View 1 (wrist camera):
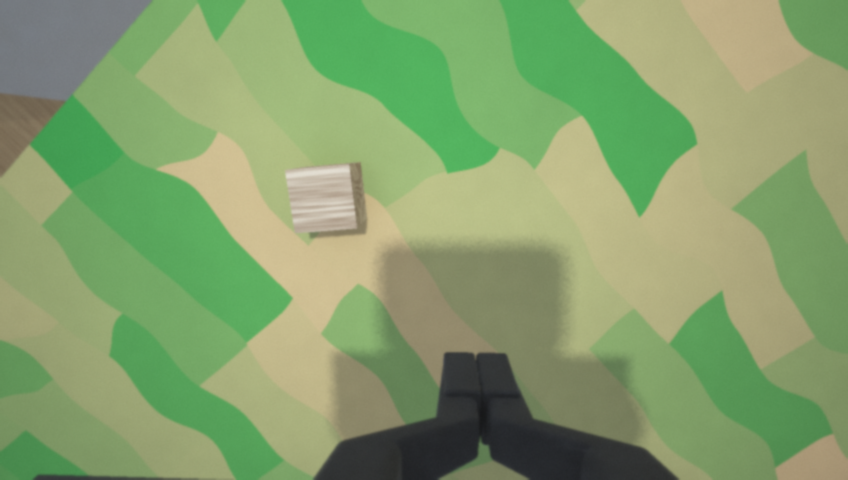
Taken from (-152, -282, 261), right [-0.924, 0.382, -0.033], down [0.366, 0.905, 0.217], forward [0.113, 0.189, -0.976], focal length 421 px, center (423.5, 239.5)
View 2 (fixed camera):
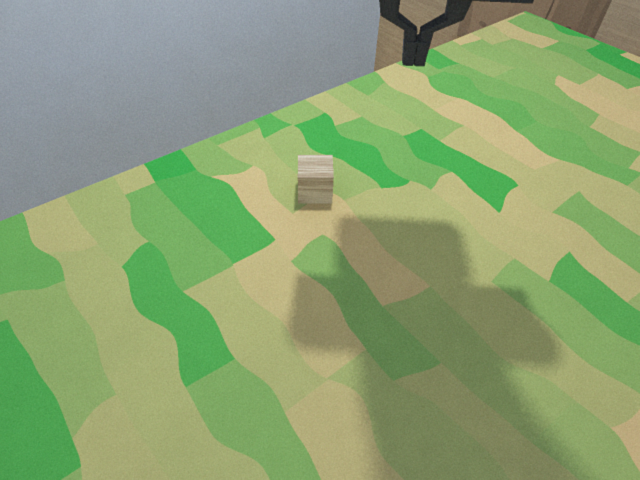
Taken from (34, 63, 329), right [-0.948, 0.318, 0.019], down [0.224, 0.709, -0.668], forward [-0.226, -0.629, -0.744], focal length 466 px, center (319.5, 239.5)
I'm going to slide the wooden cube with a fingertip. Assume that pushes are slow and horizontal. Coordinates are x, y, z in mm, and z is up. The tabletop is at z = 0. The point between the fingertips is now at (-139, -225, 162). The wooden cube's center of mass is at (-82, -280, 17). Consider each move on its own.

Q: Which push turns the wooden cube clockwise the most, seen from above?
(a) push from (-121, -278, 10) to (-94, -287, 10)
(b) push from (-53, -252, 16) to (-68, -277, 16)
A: (b)
